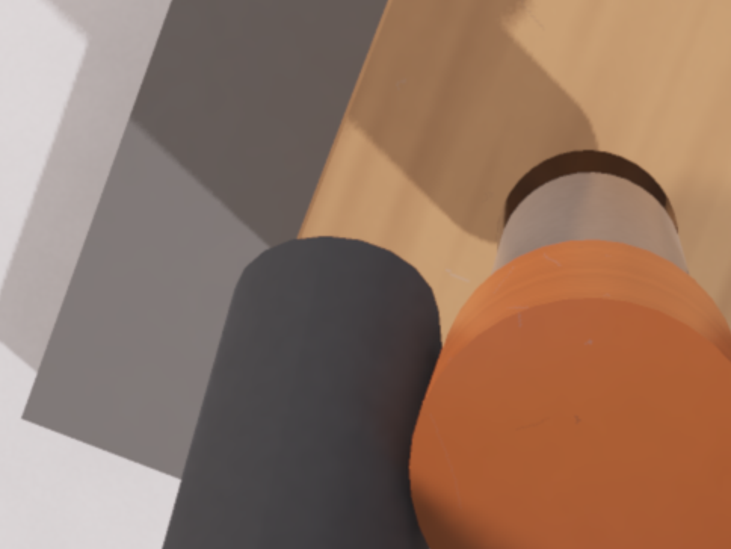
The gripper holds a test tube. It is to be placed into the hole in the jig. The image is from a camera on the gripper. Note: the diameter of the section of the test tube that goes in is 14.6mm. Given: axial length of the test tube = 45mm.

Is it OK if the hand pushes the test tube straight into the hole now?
Yes. It's lined up and straight, so slide it straight in.
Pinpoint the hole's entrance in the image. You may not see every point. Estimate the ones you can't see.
[587, 239]
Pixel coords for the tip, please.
[590, 261]
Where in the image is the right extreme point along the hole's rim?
[678, 239]
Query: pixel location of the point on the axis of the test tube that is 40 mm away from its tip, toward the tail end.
[590, 436]
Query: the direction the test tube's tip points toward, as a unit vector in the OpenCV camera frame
[0.00, -0.15, 0.99]
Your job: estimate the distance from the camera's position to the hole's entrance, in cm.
12.3 cm
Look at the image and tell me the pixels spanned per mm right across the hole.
11.7
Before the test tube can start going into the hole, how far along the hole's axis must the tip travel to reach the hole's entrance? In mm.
Can't tell exactly from nearly end-on: probably 0 to 12 mm. A look from the side would help.
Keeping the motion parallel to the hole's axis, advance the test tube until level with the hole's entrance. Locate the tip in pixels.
[590, 239]
